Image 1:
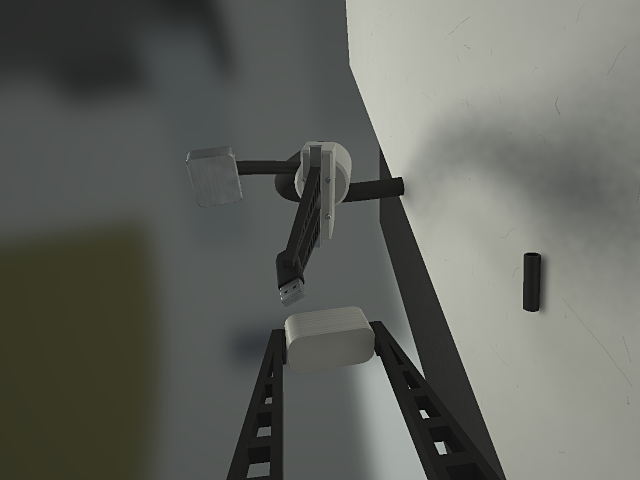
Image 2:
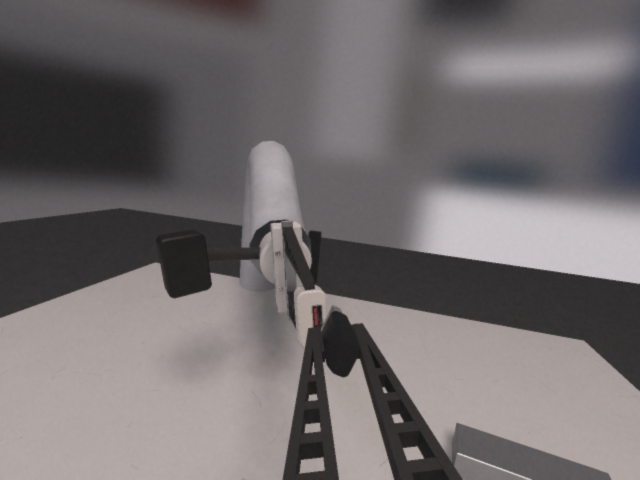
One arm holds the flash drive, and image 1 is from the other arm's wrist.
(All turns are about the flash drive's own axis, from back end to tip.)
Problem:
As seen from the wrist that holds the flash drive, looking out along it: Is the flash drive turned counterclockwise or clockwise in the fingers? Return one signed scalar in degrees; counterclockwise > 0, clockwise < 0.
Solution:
-30
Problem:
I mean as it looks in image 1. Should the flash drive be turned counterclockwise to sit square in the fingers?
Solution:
No
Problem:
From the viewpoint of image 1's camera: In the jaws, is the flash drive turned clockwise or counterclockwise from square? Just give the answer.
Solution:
Counterclockwise
